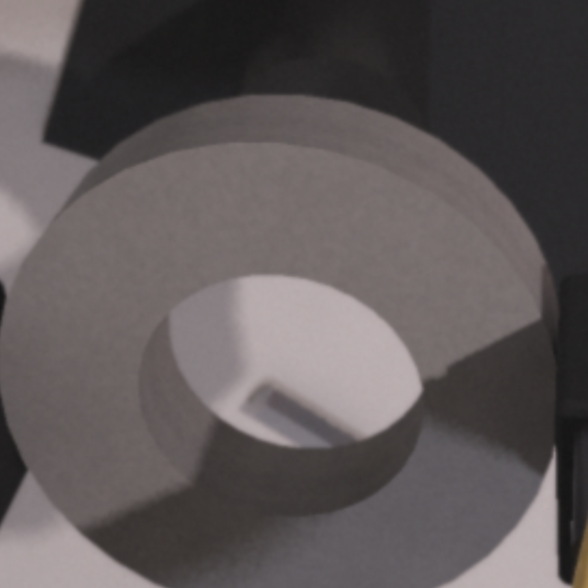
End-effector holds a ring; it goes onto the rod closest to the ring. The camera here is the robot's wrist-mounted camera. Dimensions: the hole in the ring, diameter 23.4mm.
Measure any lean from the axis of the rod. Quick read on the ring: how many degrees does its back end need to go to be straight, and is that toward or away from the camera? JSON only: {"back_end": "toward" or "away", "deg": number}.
{"back_end": "away", "deg": 3.8}
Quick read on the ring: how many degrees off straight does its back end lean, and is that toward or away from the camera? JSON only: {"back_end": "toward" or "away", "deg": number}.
{"back_end": "toward", "deg": 3.8}
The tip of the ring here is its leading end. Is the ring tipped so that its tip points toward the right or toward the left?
Its tip points toward the right.
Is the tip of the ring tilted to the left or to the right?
The tip is tilted to the right.
